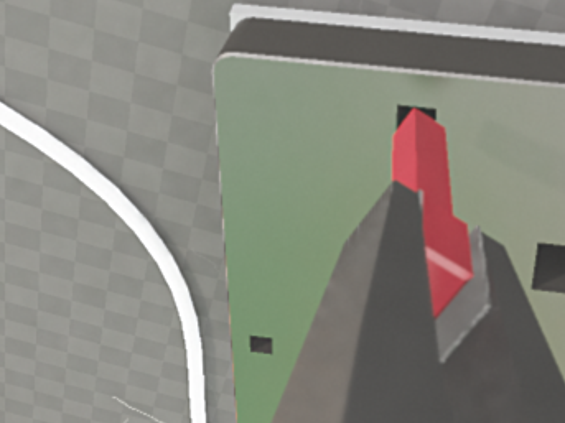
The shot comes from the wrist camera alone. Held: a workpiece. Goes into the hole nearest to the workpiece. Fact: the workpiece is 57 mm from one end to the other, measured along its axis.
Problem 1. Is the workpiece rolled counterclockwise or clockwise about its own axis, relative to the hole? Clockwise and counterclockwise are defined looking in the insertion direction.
clockwise

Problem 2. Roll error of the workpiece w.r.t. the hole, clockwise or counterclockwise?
clockwise

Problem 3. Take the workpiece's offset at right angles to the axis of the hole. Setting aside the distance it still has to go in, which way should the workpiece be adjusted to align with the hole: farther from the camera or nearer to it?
Farther

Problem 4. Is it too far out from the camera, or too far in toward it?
Too far in toward the camera, 7.4 mm.

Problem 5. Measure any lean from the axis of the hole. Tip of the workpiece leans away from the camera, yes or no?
Yes

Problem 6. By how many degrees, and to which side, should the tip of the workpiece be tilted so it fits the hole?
5° to the right

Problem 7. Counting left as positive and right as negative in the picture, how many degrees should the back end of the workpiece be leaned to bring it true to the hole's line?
5°

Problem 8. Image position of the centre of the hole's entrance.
(415, 123)

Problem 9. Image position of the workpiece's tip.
(419, 131)

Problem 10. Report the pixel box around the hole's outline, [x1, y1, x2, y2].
[395, 104, 436, 141]

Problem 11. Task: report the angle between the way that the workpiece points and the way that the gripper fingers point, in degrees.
0°

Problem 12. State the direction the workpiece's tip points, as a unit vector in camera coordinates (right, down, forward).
[0.00, -0.35, 0.94]

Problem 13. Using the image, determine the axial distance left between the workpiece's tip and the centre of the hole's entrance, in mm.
13.8 mm

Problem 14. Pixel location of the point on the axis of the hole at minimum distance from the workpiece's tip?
(409, 157)

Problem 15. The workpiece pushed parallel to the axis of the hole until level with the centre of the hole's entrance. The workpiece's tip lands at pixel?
(425, 98)

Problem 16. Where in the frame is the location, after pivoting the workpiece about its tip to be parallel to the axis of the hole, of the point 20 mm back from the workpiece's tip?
(408, 188)
